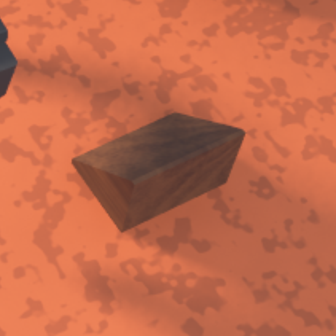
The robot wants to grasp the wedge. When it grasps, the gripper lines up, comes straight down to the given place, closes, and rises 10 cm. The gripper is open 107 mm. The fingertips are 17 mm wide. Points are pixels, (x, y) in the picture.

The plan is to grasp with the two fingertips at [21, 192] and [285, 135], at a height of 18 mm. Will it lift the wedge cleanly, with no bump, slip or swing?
Yes.
